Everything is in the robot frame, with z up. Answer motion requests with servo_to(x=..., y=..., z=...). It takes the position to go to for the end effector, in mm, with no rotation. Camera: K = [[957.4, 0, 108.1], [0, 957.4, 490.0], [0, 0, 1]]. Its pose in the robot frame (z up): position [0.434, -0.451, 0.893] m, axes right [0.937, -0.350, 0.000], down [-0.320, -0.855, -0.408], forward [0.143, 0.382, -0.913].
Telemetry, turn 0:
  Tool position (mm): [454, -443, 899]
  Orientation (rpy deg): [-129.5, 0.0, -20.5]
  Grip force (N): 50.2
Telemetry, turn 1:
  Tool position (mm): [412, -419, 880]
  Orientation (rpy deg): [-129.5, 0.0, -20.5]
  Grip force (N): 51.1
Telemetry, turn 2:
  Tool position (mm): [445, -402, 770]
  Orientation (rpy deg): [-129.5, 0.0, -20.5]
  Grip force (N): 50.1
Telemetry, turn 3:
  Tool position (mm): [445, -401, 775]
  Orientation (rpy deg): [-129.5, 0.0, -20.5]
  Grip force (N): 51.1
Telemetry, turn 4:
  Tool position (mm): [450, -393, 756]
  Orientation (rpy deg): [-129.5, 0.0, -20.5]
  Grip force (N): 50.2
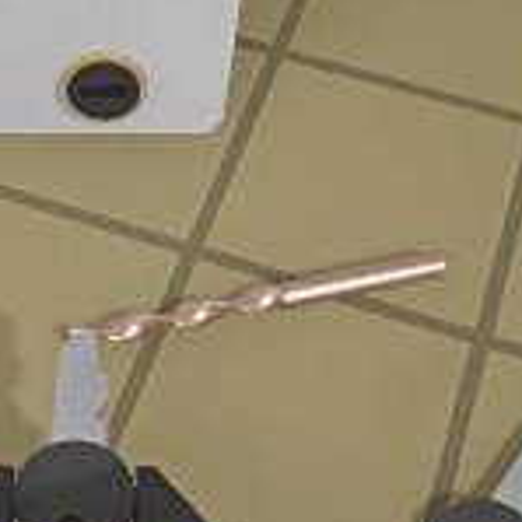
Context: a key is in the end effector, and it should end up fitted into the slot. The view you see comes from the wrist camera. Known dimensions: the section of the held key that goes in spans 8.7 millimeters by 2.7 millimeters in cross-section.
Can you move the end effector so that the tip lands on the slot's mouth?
servo_to(x=473, y=-337, z=751)

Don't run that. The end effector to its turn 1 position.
servo_to(x=412, y=-419, z=880)

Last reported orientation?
[-129.5, 0.0, -20.5]
